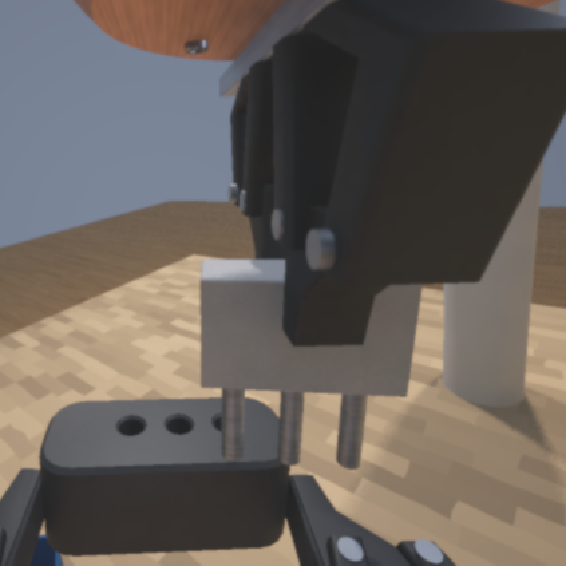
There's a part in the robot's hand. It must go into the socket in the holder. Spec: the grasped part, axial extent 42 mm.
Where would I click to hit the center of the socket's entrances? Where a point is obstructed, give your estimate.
[179, 423]
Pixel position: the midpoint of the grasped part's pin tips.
[288, 457]
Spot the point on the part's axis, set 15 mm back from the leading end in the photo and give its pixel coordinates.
[292, 396]
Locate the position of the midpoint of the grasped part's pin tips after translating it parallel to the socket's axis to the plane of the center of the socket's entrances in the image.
[287, 467]
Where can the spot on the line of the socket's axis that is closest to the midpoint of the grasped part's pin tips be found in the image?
[179, 414]
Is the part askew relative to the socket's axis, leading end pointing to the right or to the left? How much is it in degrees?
2 deg right
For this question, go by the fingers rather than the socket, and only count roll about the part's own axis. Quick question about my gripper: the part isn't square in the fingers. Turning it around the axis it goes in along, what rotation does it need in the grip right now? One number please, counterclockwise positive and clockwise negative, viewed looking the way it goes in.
7°
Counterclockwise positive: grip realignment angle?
+7°
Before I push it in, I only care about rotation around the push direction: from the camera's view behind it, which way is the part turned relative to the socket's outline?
Clockwise
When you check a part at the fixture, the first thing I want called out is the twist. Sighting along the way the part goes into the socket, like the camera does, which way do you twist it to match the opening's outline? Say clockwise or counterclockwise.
counterclockwise
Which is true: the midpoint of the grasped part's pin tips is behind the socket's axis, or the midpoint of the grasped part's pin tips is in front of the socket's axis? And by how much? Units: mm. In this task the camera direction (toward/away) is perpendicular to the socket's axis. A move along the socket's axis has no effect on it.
9 mm in front
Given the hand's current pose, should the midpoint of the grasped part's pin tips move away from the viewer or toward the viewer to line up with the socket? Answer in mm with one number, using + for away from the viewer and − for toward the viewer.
9
